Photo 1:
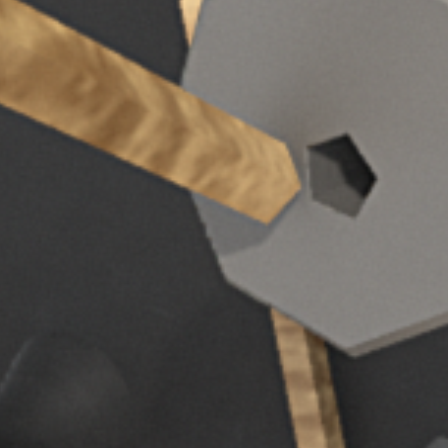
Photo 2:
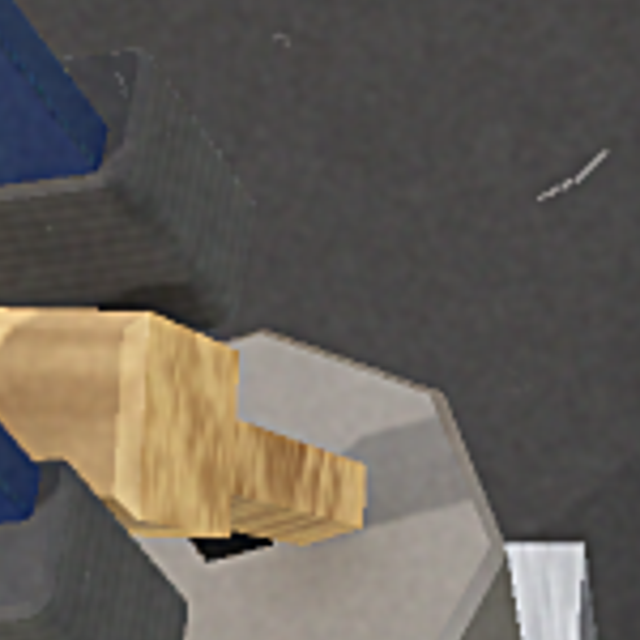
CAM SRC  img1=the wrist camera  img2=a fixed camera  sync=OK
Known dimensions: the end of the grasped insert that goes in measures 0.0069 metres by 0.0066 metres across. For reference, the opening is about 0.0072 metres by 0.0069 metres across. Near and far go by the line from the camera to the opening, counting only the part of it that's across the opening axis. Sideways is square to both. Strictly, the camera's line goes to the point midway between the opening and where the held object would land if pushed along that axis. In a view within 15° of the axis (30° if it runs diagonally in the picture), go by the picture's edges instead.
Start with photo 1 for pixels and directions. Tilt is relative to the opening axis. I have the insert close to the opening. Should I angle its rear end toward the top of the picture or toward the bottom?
Bottom

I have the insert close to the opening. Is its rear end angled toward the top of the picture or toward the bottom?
Top

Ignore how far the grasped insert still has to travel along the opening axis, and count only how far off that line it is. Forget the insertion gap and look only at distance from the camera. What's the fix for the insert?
Move it toward the camera.

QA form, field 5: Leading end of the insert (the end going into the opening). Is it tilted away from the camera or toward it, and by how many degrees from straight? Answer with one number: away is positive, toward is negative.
13°
